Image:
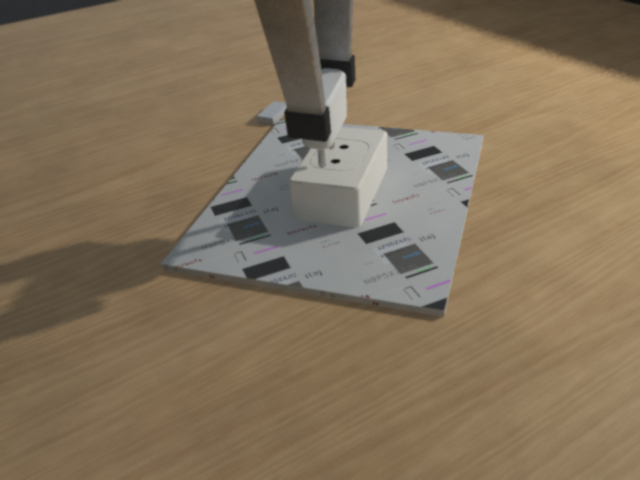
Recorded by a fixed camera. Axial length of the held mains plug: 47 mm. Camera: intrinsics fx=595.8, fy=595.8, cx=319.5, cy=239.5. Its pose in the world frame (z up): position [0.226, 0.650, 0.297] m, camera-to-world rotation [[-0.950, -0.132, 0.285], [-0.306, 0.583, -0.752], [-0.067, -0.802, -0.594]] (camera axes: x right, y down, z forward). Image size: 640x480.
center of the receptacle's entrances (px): [339, 153]
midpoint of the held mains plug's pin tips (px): [326, 156]
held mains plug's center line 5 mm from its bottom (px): [326, 149]
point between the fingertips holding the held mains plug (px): [323, 107]
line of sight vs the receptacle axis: 62°
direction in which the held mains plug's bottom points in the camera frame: [0.06, 0.72, 0.69]
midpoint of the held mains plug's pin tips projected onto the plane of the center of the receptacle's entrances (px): [327, 169]
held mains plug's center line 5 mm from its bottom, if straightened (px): [326, 149]

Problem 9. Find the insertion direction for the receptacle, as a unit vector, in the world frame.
[0.00, 0.00, -1.00]

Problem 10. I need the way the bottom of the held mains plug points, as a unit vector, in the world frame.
[0.05, -0.11, -0.99]

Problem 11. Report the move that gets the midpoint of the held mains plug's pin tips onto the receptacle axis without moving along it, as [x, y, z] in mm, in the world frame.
[-1.7, -20.3, 0.0]

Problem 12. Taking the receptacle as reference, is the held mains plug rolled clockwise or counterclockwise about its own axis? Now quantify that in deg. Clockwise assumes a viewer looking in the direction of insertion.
0°

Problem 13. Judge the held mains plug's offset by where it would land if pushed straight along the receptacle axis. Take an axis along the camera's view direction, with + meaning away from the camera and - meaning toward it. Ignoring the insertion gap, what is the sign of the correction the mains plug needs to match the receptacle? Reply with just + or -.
+

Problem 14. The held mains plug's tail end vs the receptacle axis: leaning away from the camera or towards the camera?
towards

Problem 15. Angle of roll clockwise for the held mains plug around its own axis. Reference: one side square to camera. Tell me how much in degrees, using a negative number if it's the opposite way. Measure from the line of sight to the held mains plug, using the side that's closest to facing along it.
19
